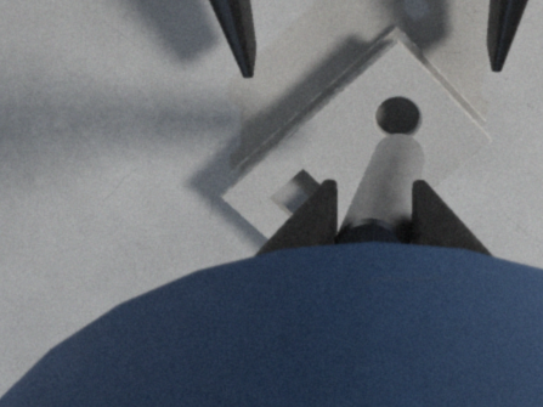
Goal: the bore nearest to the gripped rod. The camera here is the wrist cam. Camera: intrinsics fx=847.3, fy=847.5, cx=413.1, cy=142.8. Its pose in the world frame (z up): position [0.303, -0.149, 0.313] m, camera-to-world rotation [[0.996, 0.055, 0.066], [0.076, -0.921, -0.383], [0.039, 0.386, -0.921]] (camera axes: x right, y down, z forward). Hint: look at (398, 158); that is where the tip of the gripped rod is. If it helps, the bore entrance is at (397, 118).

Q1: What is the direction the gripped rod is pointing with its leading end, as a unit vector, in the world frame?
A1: [0.10, -0.19, -0.98]
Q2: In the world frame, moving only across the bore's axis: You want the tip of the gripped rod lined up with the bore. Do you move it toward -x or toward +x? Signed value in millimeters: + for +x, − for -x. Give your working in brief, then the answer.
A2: Move to the right ≈ 0.3 mm, along [0.99, 0.12, 0.00]
Move away from the viewer ≈ 5.1 mm, along [0.12, -0.99, 0.00]
x: 0.3 × 0.99 + 5.1 × 0.12 = 0.9 mm
Answer: 0.9
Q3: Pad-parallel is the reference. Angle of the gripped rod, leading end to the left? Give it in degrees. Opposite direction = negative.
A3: -5
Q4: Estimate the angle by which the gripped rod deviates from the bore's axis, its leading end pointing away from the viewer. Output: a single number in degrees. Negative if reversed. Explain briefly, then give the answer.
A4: Leading end at (398, 158)
50 mm back along its center line: (384, 208)
If it were straight, that would be at (404, 249)
The difference has a component of 39.8 px toward the viewer
At about 4.05 px/mm, that's 39.8 / 4.05 = 9.8 mm
Its rear end leans asin(9.8 / 50) = 11° that way, so its leading end points away from the viewer
Answer: 11
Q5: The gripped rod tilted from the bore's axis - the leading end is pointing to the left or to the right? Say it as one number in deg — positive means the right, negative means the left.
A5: 4
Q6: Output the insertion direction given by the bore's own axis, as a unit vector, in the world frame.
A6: [0.00, 0.00, -1.00]
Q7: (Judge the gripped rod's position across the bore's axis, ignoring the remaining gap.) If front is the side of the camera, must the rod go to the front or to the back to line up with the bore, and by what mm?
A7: To the back, 5.1 mm.
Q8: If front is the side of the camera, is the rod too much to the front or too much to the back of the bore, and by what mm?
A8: Too much to the front, 5.1 mm.
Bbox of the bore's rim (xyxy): [375, 97, 420, 139]
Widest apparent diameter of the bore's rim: 45 px
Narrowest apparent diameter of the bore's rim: 42 px
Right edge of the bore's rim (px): (420, 117)
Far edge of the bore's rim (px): (398, 139)
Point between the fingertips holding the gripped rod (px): (374, 218)
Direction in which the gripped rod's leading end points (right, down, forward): [0.05, -0.20, 0.98]
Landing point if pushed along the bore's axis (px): (395, 103)
